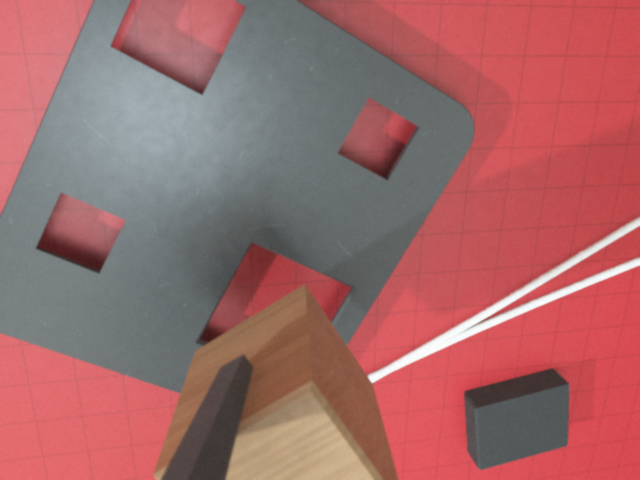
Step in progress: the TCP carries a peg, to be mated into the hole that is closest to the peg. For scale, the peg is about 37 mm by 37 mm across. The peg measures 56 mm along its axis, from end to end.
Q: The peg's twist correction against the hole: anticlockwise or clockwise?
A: The twist correction is anticlockwise.

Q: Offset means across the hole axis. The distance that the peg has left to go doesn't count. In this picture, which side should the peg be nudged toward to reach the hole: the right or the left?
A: It should be nudged toward the right.

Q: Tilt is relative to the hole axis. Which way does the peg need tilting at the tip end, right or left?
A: Left

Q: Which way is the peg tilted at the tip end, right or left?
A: Right

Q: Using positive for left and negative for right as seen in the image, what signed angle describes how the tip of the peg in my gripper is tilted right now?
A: -7.3°

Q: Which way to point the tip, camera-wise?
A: Toward the camera.
